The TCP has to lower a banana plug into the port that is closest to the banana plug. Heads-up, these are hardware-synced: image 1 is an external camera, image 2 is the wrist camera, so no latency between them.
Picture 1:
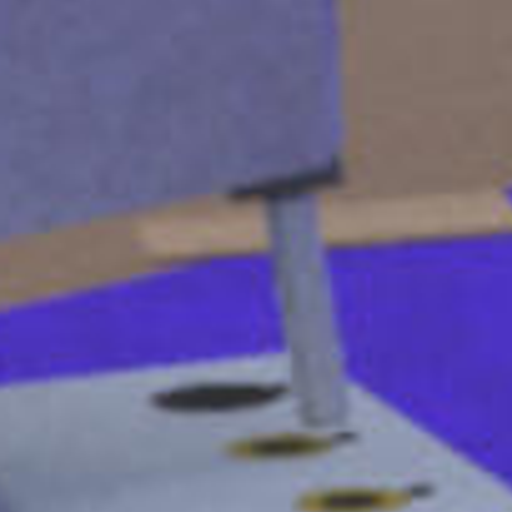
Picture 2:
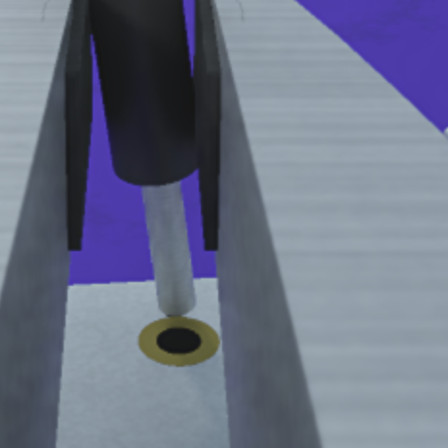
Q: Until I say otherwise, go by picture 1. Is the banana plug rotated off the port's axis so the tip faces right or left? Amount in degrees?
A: Right, 5°
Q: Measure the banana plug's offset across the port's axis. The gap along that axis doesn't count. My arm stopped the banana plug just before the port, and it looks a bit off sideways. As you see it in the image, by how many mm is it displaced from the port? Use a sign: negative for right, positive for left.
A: -3.6 mm
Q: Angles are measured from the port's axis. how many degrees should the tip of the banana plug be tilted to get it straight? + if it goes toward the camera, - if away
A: -6°
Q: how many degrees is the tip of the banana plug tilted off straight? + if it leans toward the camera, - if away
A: +6°
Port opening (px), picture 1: (280, 447)
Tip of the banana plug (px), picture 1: (326, 424)
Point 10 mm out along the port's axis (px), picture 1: (268, 319)
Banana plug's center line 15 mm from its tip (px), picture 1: (293, 230)
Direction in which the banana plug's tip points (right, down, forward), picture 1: [0.16, 0.99, -0.07]
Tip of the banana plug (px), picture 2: (178, 308)
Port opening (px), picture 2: (178, 341)
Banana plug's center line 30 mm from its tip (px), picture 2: (142, 54)
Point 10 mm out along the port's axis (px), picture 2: (179, 256)
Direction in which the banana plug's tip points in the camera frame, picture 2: [0.12, 0.92, 0.38]
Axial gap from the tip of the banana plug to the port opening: 1.4 mm
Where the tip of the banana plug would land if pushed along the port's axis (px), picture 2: (177, 319)
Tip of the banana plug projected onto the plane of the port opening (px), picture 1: (328, 442)
